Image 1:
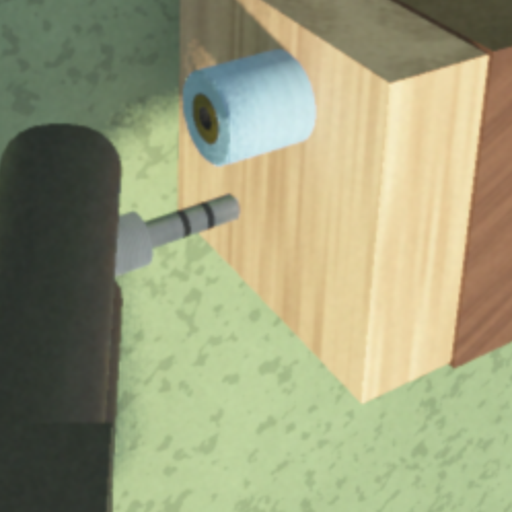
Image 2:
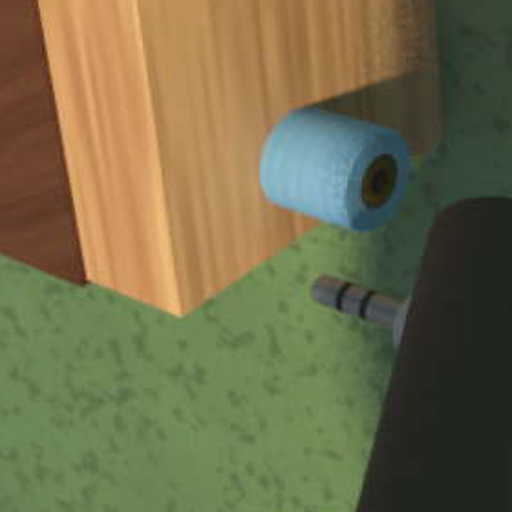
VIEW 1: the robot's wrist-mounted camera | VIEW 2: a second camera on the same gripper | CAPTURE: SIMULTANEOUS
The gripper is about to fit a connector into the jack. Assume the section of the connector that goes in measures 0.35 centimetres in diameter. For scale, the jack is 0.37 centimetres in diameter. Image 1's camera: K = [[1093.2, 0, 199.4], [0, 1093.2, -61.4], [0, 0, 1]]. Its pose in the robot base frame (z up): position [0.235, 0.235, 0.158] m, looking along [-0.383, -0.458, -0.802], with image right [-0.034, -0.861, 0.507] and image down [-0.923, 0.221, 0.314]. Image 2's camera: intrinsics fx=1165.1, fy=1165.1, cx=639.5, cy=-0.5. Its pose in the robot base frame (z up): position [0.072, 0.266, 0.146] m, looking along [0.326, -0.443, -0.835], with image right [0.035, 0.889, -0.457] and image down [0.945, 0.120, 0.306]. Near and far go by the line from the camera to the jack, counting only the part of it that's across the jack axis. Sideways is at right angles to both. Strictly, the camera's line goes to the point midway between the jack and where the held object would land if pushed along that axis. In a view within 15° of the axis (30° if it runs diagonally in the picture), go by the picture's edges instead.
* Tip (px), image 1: x=235, y=205
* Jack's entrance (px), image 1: x=205, y=118
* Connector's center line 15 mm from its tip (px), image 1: x=132, y=240
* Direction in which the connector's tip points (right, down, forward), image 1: [0.86, -0.17, 0.48]
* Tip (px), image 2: x=318, y=287
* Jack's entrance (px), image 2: x=379, y=181
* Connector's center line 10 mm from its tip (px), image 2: x=384, y=310
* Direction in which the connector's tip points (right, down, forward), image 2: [-0.89, -0.17, 0.42]
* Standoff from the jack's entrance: 8.8 mm
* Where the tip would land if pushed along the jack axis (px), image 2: x=263, y=267
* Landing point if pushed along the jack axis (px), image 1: x=291, y=186
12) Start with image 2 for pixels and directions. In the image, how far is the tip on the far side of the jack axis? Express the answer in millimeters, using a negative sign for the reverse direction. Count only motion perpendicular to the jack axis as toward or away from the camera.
-16.7
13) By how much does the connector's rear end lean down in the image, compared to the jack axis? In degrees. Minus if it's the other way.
-0.3
